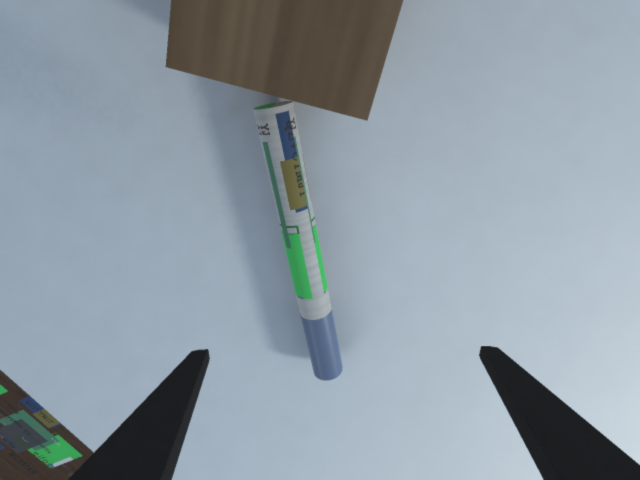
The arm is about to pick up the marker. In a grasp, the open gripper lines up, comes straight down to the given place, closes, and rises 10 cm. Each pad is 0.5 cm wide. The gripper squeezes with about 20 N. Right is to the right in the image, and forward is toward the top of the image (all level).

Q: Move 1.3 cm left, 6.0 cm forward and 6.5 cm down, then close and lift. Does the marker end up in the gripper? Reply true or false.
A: true
